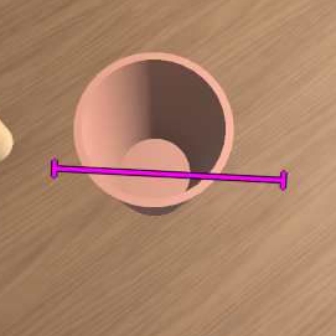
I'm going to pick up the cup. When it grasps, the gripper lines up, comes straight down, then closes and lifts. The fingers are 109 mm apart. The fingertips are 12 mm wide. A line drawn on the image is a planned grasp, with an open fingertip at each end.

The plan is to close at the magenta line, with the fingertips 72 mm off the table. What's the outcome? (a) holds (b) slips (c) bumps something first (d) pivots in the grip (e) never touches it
a
